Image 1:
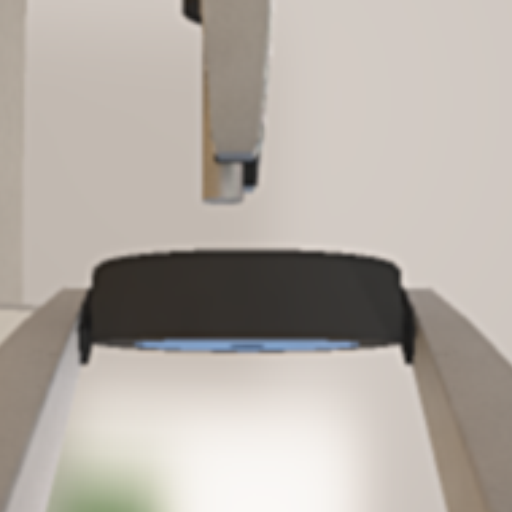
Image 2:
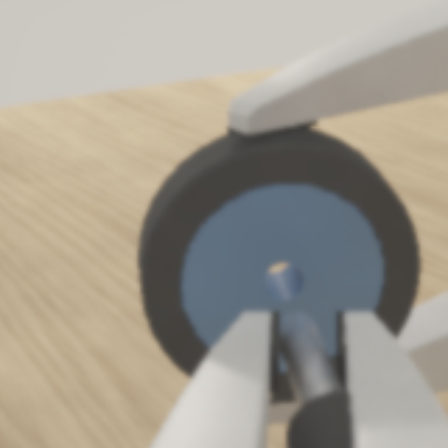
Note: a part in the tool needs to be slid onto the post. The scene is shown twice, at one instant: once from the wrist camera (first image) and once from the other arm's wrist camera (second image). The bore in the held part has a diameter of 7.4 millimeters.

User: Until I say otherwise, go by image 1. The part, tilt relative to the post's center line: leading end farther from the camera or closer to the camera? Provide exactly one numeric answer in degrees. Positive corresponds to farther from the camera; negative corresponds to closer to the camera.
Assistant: 0

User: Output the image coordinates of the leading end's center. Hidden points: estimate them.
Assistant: (246, 269)

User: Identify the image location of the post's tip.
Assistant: (222, 201)

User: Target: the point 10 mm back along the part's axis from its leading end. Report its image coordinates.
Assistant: (246, 328)

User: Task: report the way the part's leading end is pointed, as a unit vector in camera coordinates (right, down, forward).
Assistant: [0.01, -0.96, 0.27]

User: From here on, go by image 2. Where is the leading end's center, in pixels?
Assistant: (283, 281)

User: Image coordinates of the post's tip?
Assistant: (295, 331)

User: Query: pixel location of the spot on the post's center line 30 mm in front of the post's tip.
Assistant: (269, 264)

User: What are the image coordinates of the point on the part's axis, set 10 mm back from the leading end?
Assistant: (275, 260)

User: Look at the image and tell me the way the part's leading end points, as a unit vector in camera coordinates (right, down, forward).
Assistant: [0.18, 0.28, -0.94]

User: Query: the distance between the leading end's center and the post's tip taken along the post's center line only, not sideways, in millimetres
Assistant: 12 mm

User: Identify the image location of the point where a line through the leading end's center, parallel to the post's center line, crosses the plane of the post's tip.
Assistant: (294, 309)

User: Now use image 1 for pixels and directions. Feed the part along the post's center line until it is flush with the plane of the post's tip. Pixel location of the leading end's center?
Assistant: (246, 201)
